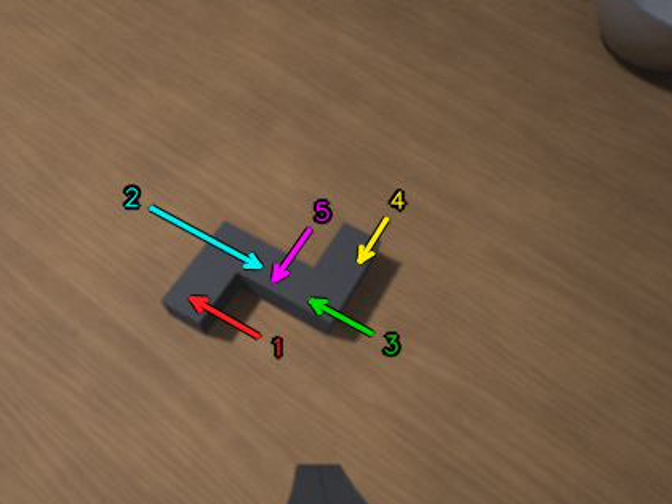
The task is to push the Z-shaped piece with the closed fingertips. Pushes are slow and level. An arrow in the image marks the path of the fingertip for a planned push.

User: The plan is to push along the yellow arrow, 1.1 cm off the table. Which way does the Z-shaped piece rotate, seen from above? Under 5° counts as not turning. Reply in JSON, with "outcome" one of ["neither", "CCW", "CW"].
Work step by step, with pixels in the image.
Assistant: The push goes from (386, 219) to (360, 260).
In the image, it goes mostly down.
The center of mass is at (275, 277).
The push's line passes right of the center of mass.
Pushing down, right of the center of mass, turns it clockwise.
Answer: {"outcome": "CW"}
